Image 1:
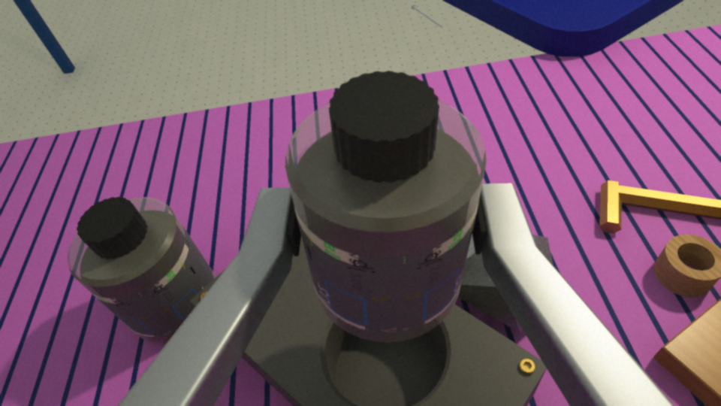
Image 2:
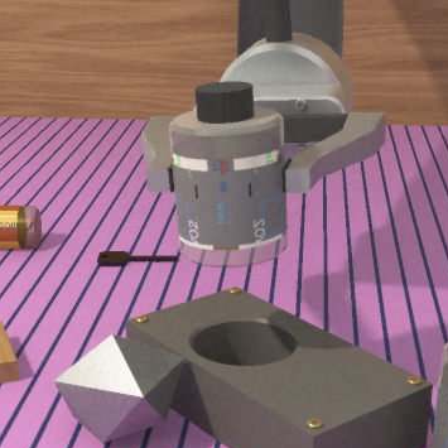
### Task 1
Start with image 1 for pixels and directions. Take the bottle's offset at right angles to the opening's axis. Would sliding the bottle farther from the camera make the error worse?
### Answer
Yes

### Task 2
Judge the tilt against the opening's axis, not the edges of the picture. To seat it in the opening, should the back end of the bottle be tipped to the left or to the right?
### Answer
left

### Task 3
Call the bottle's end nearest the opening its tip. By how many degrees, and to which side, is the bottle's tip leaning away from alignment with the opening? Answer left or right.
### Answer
4 degrees, left

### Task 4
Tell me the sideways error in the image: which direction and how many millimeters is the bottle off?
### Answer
Right, 4.7 mm
